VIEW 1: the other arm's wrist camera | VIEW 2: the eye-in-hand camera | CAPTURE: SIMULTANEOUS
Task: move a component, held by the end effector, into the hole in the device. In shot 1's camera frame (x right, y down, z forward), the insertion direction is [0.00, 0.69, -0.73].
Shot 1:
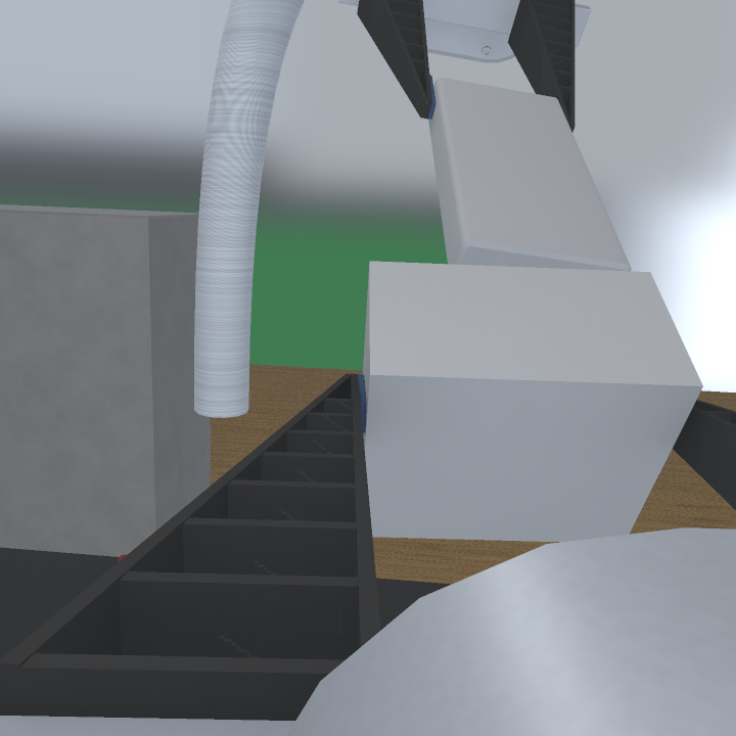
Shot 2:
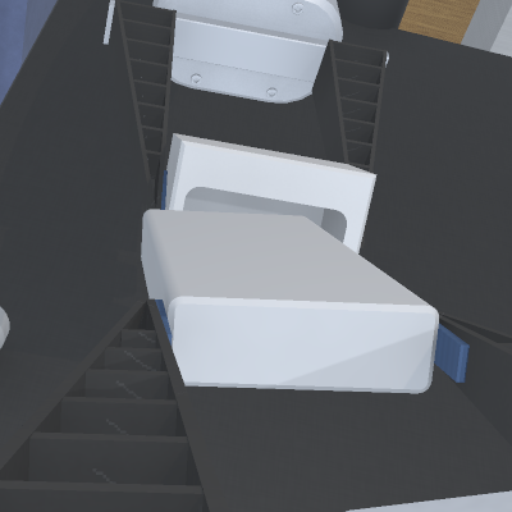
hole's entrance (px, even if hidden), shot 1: (496, 342)
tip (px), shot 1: (540, 279)
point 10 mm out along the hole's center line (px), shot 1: (491, 315)
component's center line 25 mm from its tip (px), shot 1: (526, 227)
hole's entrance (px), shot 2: (262, 230)
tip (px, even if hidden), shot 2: (224, 239)
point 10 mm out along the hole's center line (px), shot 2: (268, 236)
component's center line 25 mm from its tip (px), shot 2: (237, 256)
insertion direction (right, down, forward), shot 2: [-0.04, -0.22, 0.97]
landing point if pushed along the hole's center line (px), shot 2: (213, 224)
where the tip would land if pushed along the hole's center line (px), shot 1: (559, 346)
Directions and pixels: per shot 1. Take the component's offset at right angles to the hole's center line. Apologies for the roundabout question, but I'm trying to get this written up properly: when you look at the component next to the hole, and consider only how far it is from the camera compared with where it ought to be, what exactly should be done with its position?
Move it closer to the camera
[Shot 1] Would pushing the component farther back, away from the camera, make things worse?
Yes
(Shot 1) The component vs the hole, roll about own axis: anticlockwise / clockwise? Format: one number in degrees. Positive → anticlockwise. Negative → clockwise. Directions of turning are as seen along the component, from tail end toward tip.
7
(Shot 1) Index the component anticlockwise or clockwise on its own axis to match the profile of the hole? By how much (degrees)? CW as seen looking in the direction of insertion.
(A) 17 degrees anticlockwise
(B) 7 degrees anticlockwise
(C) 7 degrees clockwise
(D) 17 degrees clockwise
C
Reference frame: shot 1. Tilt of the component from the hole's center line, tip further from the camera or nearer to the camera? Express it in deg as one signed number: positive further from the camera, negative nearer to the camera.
0
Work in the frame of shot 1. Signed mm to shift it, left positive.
14 mm
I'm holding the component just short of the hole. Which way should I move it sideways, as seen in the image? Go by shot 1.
Left.
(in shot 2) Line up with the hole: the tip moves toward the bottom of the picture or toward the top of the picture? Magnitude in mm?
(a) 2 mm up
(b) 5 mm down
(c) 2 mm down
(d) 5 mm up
c
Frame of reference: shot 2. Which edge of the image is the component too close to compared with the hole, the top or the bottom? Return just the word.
top
